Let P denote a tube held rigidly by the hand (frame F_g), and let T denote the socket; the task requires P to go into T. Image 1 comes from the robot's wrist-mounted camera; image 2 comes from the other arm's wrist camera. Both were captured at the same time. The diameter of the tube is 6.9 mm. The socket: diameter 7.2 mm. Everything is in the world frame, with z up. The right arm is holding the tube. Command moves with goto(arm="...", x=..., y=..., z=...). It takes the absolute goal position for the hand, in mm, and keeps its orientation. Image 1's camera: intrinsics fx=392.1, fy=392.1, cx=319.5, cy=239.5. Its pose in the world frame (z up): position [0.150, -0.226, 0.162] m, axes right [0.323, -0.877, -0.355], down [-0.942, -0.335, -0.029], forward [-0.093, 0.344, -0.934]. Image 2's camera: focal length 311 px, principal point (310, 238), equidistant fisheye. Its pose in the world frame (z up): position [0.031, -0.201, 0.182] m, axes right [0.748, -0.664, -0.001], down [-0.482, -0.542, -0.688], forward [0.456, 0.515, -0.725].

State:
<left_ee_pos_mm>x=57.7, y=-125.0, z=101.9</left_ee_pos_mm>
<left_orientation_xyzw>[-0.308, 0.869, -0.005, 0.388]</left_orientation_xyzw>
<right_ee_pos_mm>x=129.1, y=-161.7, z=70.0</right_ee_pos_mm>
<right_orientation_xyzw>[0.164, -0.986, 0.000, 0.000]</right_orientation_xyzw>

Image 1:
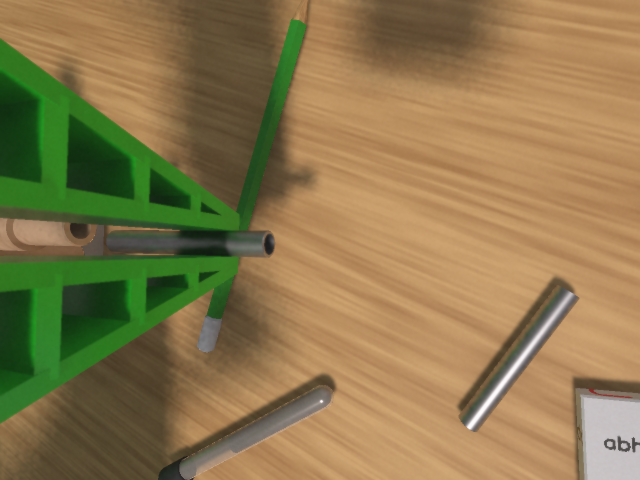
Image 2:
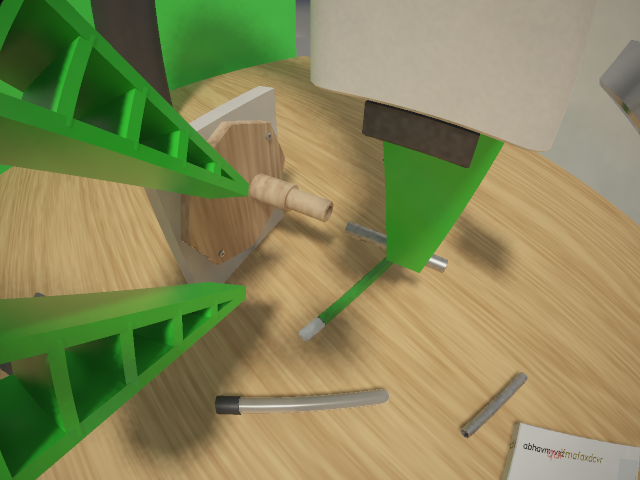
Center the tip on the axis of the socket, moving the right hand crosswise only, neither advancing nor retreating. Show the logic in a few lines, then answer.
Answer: Now at x=129.1, y=-161.7, z=70.0
Move by x=3.9, y=1.3, z=1.8
x: 129.1 + 3.9 = 133.0
y: -161.7 + 1.3 = -160.4
z: 70.0 + 1.8 = 71.8
So: goto(arm="right", x=133.0, y=-160.4, z=71.8)
